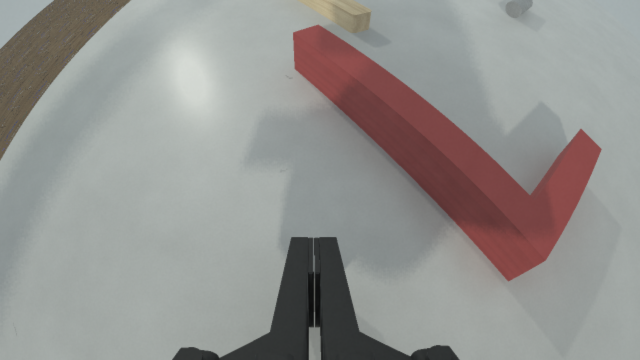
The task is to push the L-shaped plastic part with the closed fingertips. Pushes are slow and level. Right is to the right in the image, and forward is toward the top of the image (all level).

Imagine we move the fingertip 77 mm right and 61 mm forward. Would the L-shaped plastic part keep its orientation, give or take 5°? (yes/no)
yes
